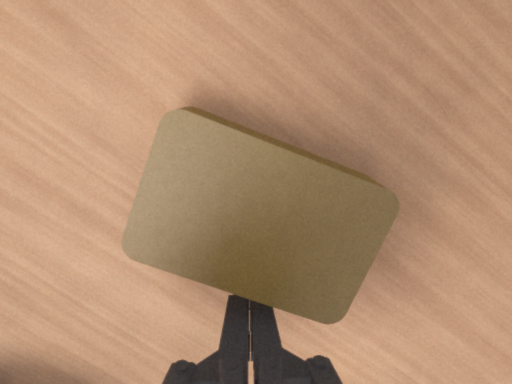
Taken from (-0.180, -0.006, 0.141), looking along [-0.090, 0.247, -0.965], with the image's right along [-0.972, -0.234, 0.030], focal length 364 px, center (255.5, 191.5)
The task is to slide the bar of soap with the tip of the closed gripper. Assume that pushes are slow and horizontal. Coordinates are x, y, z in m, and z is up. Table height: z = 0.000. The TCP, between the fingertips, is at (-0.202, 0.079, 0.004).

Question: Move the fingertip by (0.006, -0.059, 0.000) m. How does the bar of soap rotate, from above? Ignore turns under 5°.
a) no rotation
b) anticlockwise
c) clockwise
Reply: b

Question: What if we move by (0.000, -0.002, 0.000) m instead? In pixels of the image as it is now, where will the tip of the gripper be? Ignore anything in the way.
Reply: (250, 302)

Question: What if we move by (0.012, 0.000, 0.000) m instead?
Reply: (220, 301)
